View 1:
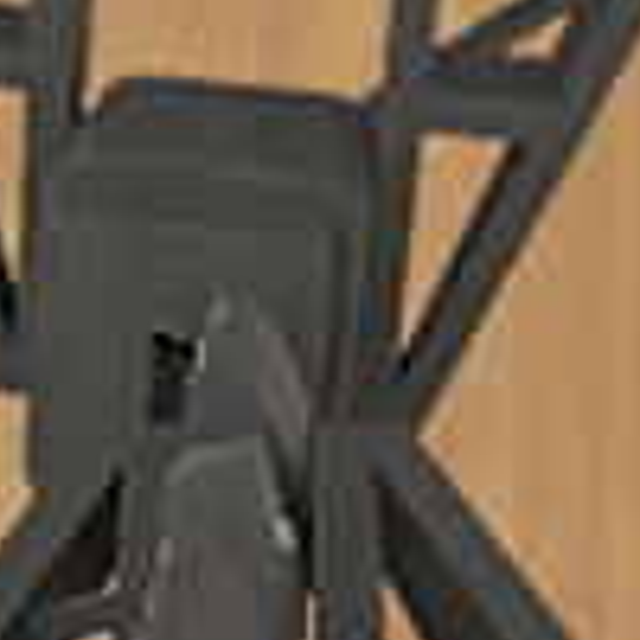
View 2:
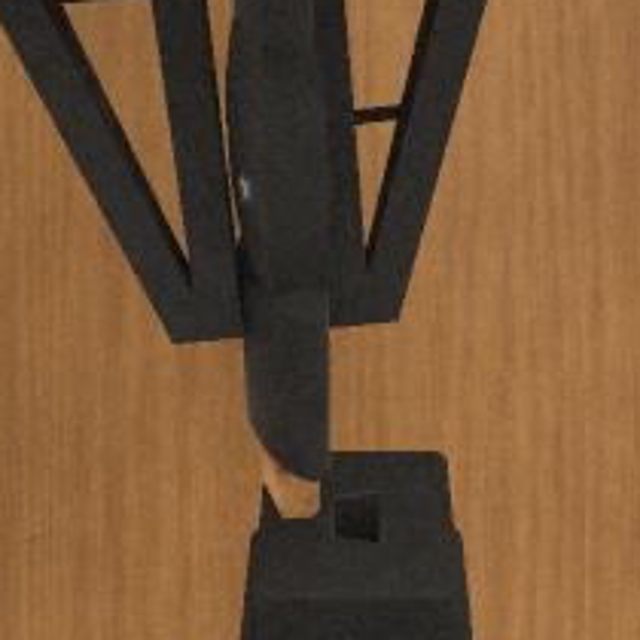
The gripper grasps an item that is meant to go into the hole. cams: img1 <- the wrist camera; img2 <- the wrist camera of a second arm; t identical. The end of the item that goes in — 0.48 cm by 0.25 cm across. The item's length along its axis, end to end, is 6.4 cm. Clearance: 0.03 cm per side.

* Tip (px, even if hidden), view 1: [271, 378]
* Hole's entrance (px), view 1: [178, 390]
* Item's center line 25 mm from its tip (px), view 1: [231, 582]
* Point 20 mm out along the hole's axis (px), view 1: [132, 543]
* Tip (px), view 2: [290, 505]
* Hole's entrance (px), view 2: [356, 515]
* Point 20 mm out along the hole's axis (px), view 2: [356, 242]
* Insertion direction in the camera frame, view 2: [0.00, 0.78, 0.62]
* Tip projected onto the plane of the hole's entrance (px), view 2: [291, 532]
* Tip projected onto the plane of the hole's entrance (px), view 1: [273, 364]

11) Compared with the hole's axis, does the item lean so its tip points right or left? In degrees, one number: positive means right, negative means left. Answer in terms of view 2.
0

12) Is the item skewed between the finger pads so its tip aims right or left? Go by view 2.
Left

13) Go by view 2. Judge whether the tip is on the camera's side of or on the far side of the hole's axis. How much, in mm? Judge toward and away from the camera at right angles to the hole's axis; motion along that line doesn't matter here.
Camera's side, 1.6 mm

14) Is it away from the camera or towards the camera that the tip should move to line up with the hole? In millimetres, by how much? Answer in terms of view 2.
Away, 1.6 mm

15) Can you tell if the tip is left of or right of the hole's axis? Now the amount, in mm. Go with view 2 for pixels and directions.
Left, 4.4 mm

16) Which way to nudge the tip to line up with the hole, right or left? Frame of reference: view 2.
Right

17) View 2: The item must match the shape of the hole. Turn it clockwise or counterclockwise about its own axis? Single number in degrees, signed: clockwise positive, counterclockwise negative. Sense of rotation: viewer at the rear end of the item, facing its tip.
+20
